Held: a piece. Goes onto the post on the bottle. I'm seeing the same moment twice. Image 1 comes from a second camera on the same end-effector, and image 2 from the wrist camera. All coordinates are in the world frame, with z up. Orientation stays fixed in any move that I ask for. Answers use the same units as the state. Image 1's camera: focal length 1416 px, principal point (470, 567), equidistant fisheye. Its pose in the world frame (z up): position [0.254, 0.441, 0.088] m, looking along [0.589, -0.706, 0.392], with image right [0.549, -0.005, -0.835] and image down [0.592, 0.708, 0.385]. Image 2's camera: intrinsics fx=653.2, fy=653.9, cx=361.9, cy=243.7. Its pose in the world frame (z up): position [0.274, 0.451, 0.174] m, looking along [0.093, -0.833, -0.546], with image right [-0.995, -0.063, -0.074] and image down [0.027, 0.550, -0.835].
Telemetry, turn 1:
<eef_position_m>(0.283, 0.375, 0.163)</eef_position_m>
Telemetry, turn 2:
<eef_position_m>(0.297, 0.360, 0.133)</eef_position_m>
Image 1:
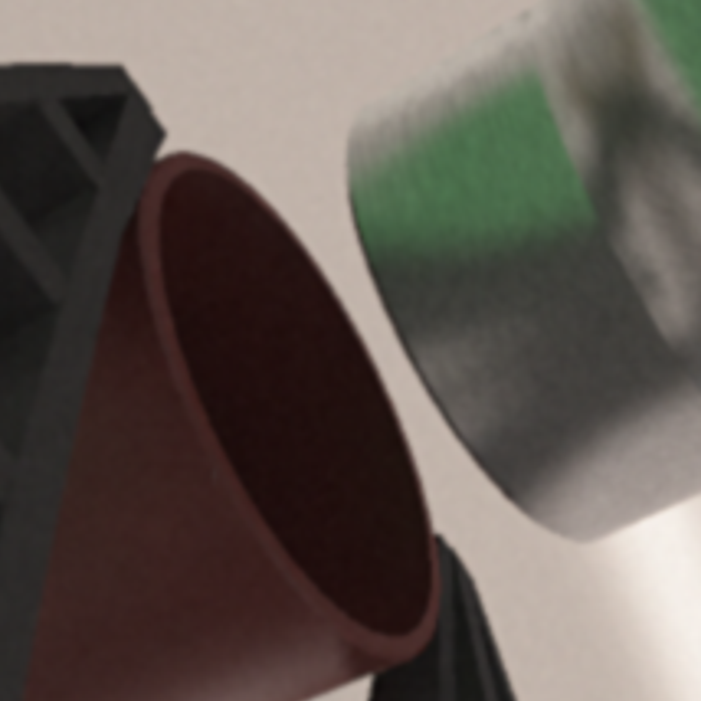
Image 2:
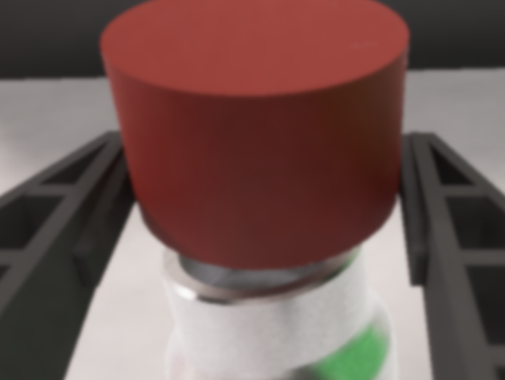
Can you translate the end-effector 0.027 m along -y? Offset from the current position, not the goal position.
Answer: (0.000, -0.027, 0.000)
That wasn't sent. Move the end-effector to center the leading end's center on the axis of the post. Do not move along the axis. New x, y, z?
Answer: (0.301, 0.355, 0.133)
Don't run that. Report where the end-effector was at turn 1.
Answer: (0.283, 0.375, 0.163)
